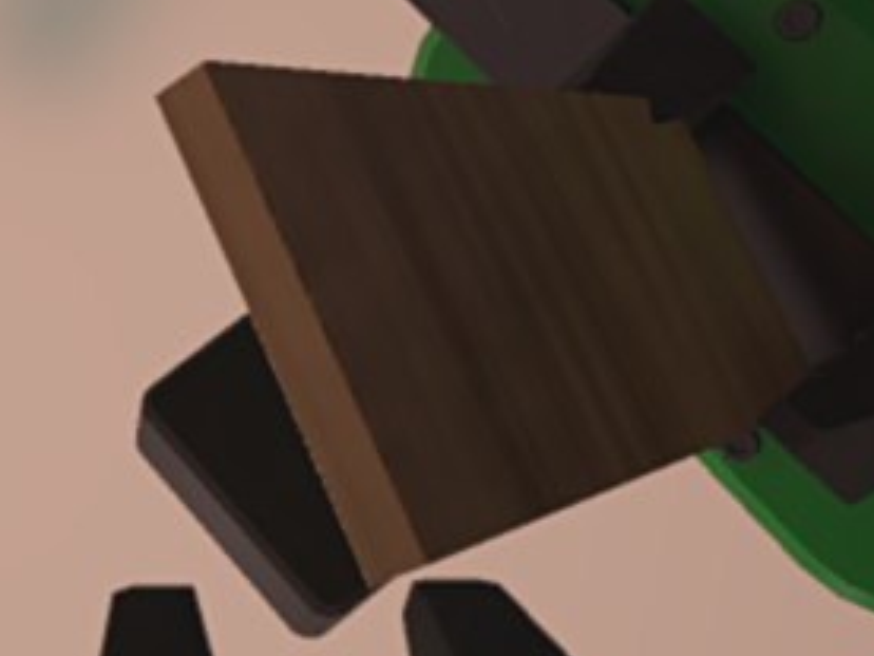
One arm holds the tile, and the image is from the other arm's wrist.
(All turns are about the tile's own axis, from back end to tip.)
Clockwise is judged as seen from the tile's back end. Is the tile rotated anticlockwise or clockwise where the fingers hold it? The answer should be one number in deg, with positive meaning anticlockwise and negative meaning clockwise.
16
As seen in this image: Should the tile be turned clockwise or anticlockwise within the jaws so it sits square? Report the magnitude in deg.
anticlockwise, 16 degrees
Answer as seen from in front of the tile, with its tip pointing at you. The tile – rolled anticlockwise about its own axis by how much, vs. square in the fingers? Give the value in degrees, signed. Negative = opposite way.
-16
